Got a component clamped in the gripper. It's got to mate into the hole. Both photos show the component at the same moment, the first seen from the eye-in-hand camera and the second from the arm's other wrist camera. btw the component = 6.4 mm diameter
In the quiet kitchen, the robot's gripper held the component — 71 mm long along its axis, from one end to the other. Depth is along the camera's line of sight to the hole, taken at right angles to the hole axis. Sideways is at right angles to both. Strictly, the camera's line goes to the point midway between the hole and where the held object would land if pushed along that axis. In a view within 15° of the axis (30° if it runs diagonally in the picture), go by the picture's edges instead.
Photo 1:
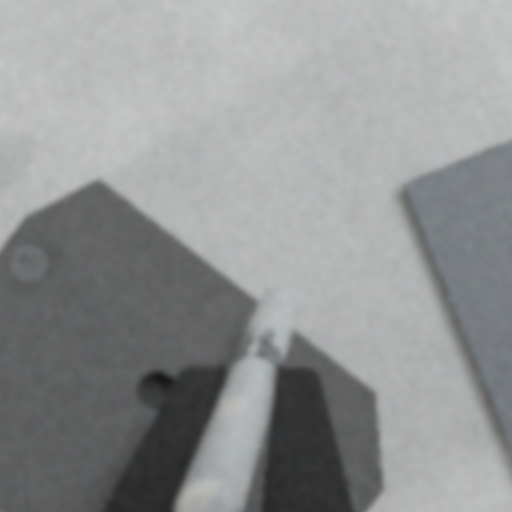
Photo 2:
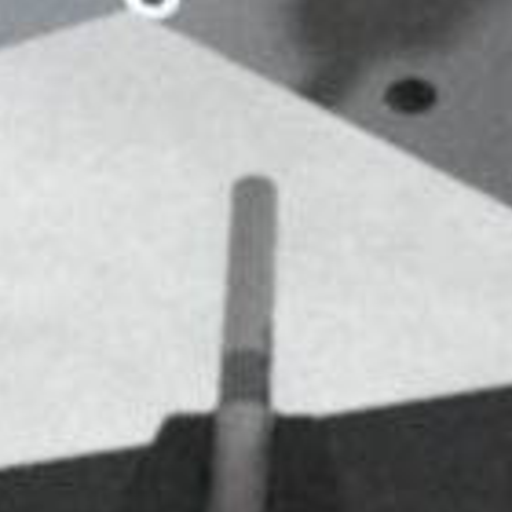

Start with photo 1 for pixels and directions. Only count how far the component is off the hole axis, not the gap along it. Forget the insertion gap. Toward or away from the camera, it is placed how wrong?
Too much toward the camera
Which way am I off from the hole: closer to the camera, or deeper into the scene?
Closer to the camera.
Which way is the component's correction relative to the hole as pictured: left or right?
Left
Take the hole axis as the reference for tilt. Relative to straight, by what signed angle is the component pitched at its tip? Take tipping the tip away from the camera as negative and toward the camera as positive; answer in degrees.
+3.8°
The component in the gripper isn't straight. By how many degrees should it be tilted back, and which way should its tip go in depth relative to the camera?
3.8°, tip away from the camera
